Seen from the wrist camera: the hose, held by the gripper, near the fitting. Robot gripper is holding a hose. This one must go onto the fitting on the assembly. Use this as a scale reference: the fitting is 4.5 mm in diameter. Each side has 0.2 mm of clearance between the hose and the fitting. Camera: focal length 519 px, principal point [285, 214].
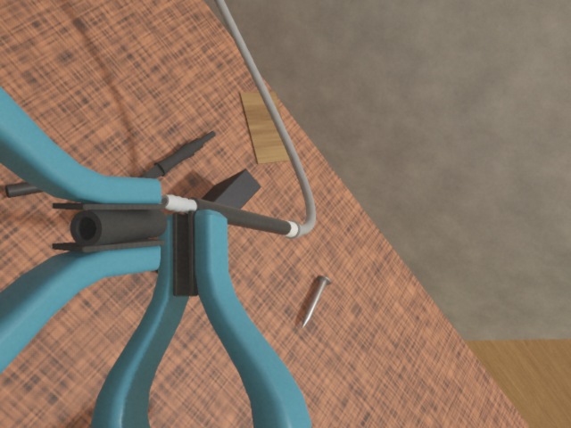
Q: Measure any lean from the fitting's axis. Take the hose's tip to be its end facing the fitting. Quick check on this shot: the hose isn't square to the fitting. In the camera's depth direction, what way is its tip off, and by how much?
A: Away from the camera, 12°
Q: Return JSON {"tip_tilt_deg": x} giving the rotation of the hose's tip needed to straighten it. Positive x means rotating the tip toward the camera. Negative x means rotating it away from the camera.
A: {"tip_tilt_deg": 12}
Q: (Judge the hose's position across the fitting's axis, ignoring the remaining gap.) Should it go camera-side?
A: No.
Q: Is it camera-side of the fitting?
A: Yes.
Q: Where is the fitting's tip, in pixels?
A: [164, 201]
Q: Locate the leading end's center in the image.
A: [154, 222]
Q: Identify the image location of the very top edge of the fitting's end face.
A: [165, 194]
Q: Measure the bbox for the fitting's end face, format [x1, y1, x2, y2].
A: [158, 194, 169, 207]
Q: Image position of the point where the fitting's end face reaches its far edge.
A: [159, 200]
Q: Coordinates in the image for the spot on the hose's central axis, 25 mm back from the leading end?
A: [98, 227]
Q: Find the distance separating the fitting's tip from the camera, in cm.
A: 15.0 cm
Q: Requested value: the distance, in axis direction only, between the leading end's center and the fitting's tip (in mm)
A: 6.6 mm
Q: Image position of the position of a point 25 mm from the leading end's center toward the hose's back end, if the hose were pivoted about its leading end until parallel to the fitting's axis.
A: [81, 211]
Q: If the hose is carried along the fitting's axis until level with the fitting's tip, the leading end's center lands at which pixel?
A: [170, 225]
